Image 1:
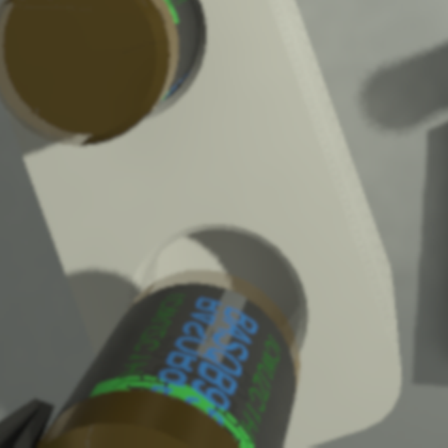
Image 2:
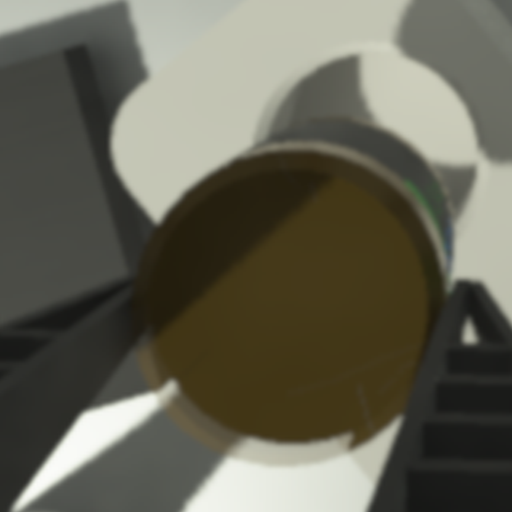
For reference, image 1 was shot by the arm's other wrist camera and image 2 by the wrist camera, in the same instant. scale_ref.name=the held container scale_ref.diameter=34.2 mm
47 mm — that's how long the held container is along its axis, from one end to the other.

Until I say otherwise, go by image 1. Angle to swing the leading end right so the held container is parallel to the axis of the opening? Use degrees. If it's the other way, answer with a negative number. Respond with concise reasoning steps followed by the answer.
Leading end at x=209, y=354
20 mm back along its center line: x=179, y=424
If it were straight, that would be at x=188, y=418
The difference has a component of 7.0 px left
At about 6.25 px/mm, that's 7.0 / 6.25 = 1.1 mm
Its back end leans asin(1.1 / 20) = 3° that way, so its leading end points right
=> -3
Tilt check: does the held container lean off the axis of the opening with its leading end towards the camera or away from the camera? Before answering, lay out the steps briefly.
Leading end at x=209, y=354
20 mm back along its center line: x=179, y=424
If it were straight, that would be at x=188, y=418
The difference has a component of 8.6 px away from the camera
At about 6.07 px/mm, that's 8.6 / 6.07 = 1.4 mm
Its back end leans asin(1.4 / 20) = 4° that way, so its leading end points towards the camera
=> towards
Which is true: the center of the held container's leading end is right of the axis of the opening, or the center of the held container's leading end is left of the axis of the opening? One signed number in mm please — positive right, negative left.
1.2
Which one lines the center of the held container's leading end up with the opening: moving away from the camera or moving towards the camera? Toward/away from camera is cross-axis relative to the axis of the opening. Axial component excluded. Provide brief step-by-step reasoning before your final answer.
Image 1: leading end at x=209, y=354, opening at x=217, y=313
Image 2: leading end at x=336, y=235, opening at x=369, y=161
Let g be the gap along the axis, d the offset away from image 1's camera, and s the offset to the right in image 1
s ≈ 1.2 mm
In image 1 it looks 6.8 mm out along the axis: 0.45 g + 0.89 d - 0.01 s = 6.8
In image 2 it looks 11.1 mm out along the axis: 0.23 g - 0.76 d + 0.61 s = 11.1
Solving: g = 26.3 mm, d = -5.7 mm
=> away
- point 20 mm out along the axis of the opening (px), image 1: x=200, y=362
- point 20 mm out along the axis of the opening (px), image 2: x=350, y=186
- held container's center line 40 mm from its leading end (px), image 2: x=296, y=295
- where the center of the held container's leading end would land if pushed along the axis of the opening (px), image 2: x=363, y=196
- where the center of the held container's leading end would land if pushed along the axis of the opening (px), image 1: x=230, y=290
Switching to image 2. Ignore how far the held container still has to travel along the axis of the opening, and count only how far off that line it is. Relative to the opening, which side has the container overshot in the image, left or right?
Left
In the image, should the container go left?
No
